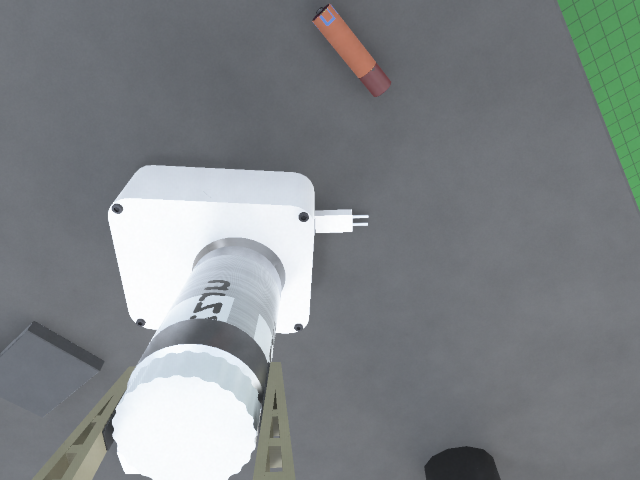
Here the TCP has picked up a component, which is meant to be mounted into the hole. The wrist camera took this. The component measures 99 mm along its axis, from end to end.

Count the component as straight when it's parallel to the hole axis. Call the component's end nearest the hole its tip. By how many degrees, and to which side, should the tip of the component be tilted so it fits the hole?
3° to the left
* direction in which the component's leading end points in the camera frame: [-0.03, -0.35, 0.94]
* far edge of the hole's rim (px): (231,309)
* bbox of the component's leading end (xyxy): [195, 248, 277, 321]

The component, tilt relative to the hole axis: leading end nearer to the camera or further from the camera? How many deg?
12 degrees further

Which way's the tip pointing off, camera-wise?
Away from the camera.
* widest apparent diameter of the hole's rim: 94 px
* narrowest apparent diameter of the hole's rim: 72 px
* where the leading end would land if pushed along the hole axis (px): (238,275)
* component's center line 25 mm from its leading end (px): (227,311)
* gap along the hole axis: 8 mm
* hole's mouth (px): (239,276)
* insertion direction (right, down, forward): [-0.03, -0.55, 0.84]
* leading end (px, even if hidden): (236,286)
